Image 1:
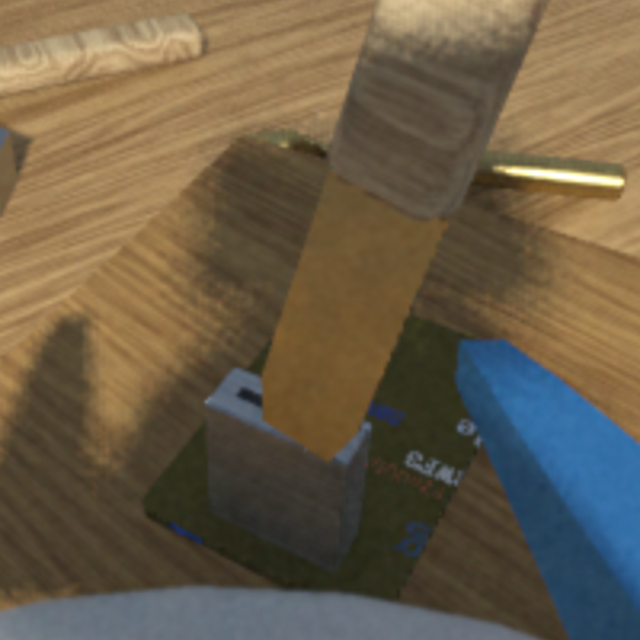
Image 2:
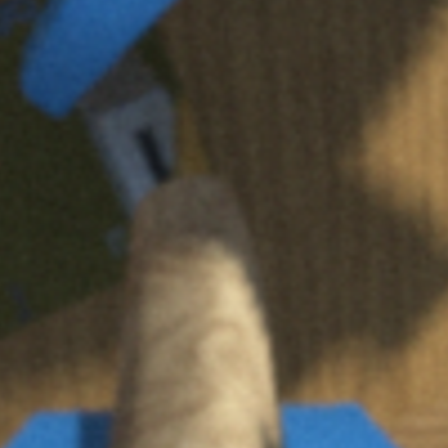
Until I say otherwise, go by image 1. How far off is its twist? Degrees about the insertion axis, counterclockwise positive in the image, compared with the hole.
-4
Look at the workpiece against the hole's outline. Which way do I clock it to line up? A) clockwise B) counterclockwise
B
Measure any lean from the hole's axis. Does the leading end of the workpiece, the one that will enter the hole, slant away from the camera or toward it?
toward
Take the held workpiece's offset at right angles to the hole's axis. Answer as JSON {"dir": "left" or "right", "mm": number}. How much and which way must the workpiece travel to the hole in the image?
{"dir": "left", "mm": 1.5}
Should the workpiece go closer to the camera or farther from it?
Farther
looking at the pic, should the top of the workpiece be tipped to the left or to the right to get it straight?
left
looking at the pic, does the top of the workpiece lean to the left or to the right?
right
